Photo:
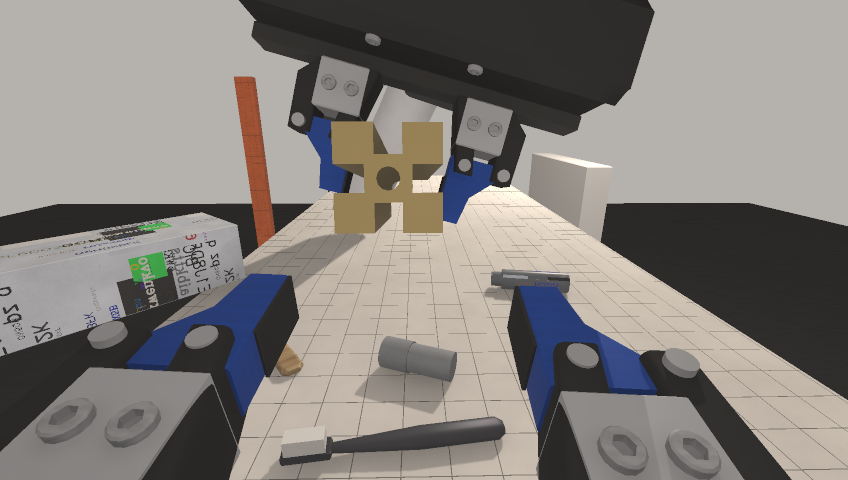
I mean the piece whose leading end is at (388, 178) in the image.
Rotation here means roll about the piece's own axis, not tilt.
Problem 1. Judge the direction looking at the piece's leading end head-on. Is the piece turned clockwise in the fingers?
no

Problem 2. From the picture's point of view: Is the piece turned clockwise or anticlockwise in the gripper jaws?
anticlockwise

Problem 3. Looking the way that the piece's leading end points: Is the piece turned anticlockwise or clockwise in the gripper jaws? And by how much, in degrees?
clockwise, 15°

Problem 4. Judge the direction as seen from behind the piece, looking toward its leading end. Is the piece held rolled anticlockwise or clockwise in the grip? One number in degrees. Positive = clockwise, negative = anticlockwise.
15
